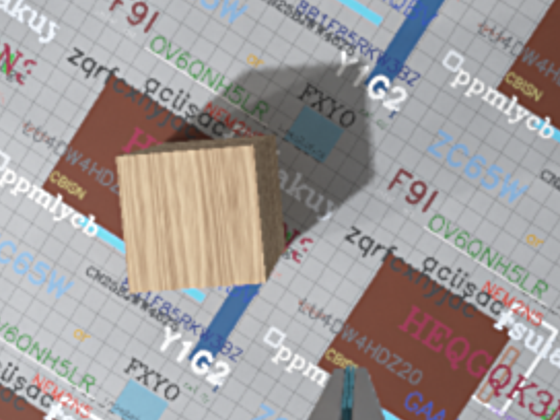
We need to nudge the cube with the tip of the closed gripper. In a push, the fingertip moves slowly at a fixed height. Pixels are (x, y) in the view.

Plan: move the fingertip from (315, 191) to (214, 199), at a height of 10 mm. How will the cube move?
It slides along with almost no turn.
